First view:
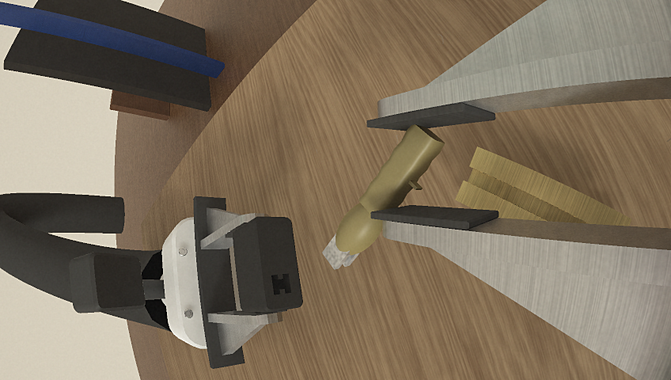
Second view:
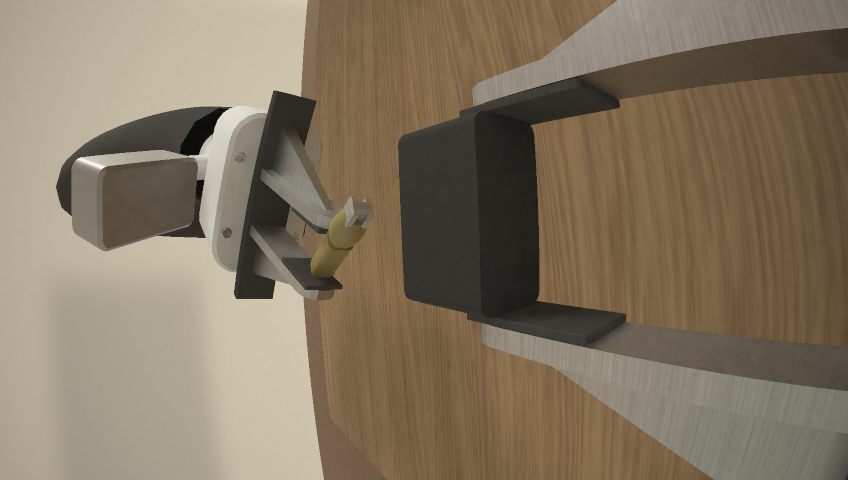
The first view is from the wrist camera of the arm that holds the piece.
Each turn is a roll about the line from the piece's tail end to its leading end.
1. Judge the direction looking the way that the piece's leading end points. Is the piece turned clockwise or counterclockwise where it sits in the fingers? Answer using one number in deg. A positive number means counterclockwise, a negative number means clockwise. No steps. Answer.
-7
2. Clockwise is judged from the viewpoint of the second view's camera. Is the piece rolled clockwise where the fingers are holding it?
no
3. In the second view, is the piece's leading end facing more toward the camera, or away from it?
toward
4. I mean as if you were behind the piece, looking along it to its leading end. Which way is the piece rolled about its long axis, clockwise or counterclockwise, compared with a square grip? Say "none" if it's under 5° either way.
clockwise
